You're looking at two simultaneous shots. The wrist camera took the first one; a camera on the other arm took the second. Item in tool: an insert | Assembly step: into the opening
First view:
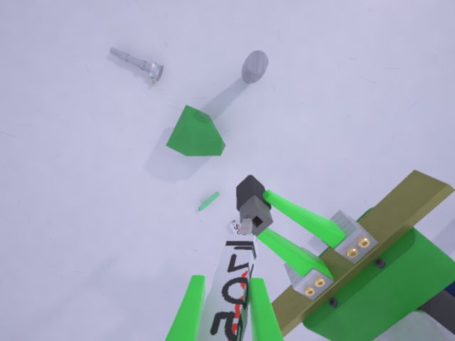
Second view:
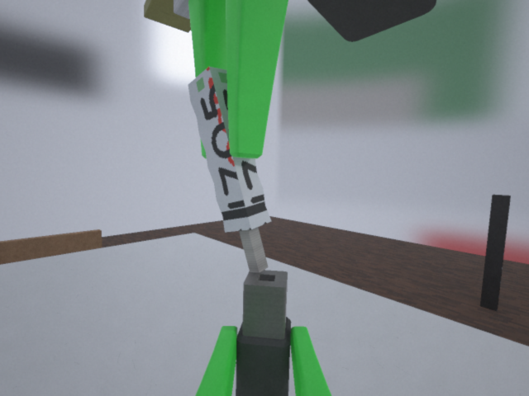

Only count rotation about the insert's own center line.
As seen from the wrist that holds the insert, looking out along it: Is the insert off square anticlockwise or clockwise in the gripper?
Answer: anticlockwise
